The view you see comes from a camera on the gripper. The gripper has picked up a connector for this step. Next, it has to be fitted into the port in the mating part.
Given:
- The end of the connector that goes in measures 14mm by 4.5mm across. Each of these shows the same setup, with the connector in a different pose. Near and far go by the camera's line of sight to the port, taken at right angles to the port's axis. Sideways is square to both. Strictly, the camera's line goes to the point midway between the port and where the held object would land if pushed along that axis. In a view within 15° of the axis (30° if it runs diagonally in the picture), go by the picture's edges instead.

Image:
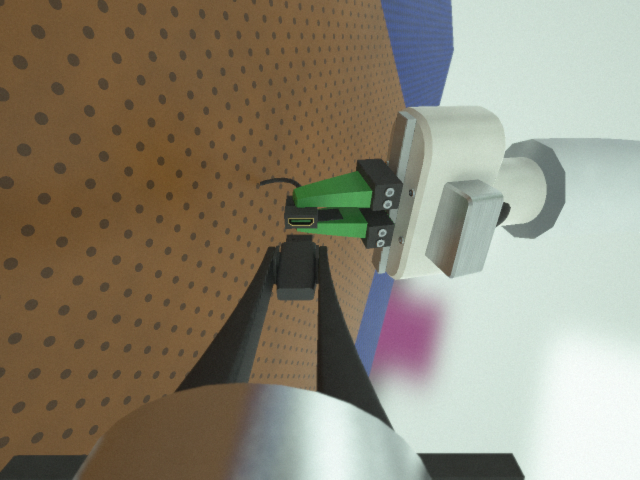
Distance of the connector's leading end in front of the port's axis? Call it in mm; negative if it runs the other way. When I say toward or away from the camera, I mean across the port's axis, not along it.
0.0
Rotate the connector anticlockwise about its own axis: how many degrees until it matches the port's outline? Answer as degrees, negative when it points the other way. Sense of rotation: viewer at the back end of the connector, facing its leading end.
0
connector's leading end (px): (299, 237)
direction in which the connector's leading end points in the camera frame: [0.00, -0.61, 0.79]
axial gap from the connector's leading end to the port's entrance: 15.0 mm

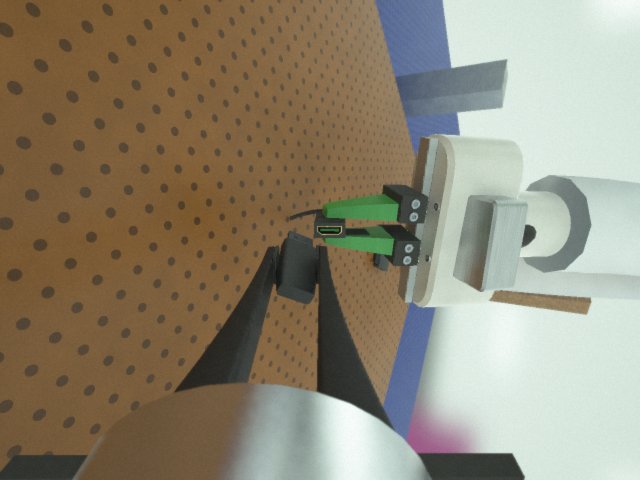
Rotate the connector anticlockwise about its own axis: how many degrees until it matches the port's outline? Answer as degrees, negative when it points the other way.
27
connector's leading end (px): (299, 237)
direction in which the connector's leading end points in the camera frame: [0.00, -0.61, 0.79]
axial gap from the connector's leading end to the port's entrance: 21.1 mm

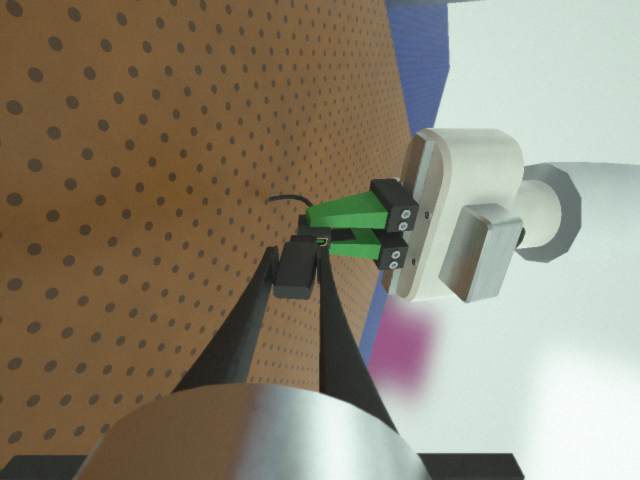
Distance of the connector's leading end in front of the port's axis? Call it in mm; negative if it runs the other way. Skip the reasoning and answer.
4.8
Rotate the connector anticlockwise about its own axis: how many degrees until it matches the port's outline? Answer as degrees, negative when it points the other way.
-2
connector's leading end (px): (304, 238)
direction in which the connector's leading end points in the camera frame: [0.10, -0.58, 0.81]
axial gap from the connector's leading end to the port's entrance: 3.4 mm

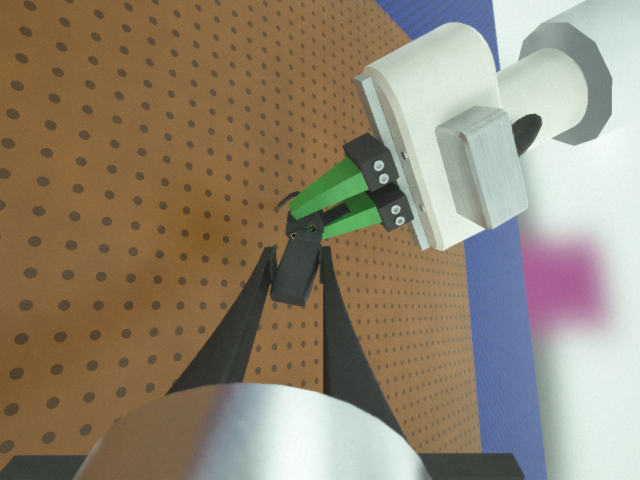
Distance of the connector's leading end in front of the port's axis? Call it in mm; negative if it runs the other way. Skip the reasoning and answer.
1.4
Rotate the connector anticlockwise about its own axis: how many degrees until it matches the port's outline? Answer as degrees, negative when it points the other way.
27
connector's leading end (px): (310, 233)
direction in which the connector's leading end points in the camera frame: [0.23, -0.72, 0.66]
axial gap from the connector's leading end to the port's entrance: 2.2 mm

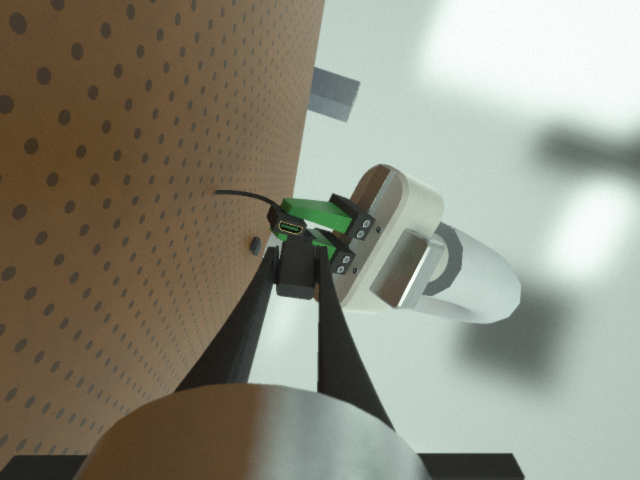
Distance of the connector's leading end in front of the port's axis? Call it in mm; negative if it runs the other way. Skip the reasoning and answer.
1.8
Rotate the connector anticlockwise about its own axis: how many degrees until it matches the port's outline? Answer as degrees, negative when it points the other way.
-15
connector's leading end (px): (299, 239)
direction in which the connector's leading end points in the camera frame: [0.00, -0.56, 0.83]
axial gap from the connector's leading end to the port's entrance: 19.5 mm

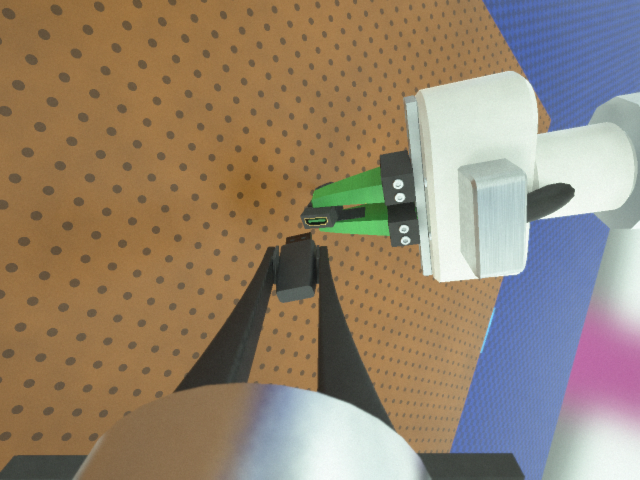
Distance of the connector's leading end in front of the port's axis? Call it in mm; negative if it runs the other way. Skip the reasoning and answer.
2.6
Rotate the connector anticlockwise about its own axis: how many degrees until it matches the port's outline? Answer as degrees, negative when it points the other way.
2
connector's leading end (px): (299, 237)
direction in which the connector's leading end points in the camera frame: [0.00, -0.61, 0.79]
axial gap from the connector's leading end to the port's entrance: 22.2 mm

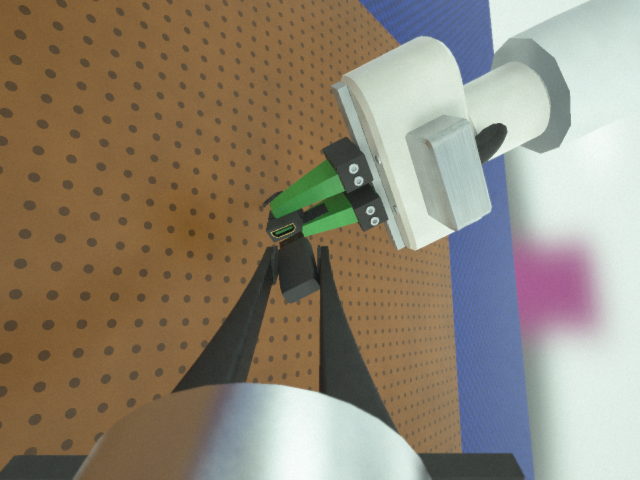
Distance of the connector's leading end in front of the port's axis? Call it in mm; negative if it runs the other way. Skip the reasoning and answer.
3.6
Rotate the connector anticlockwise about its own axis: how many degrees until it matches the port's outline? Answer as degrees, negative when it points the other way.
0
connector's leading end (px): (292, 239)
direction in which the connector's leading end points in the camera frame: [-0.16, -0.55, 0.82]
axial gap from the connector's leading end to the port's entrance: 11.4 mm

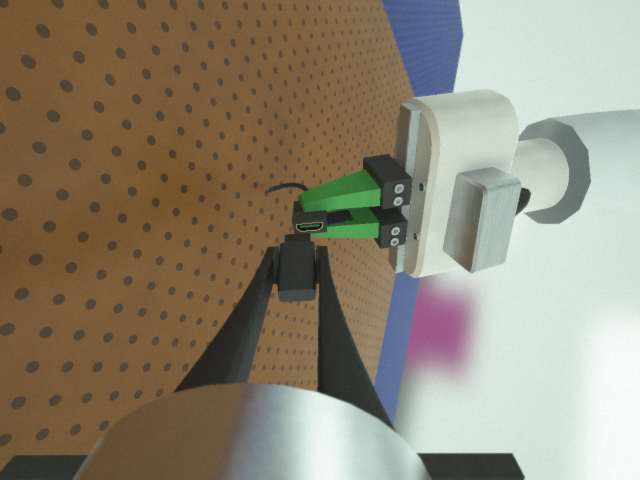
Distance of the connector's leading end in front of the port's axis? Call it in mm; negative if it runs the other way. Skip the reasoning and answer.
-0.8
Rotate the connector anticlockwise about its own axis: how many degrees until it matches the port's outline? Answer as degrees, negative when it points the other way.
4
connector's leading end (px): (297, 236)
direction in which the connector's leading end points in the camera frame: [-0.04, -0.64, 0.77]
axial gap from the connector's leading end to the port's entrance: 8.7 mm
